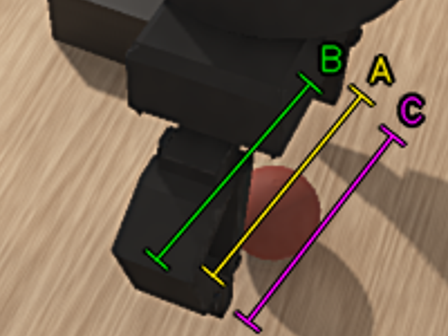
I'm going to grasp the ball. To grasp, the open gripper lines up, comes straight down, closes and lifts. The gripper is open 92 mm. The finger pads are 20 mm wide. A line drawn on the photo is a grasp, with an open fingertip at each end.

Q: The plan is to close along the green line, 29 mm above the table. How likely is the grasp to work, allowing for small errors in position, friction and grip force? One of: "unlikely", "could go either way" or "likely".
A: unlikely
